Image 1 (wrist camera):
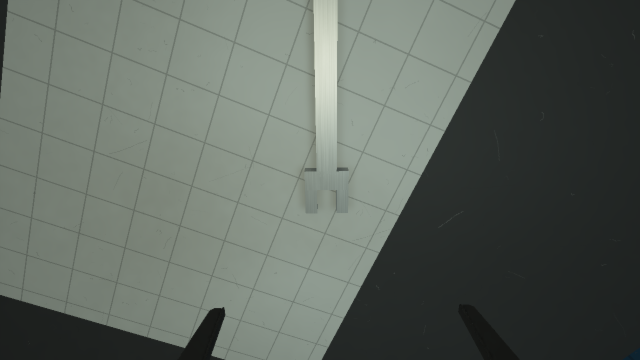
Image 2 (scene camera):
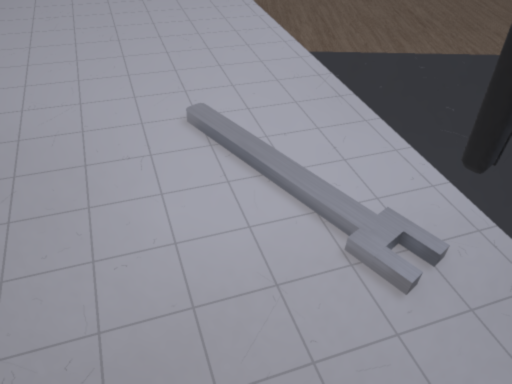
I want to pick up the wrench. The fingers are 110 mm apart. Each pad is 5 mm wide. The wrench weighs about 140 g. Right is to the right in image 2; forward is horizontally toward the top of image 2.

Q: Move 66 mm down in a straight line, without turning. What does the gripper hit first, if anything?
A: Nothing
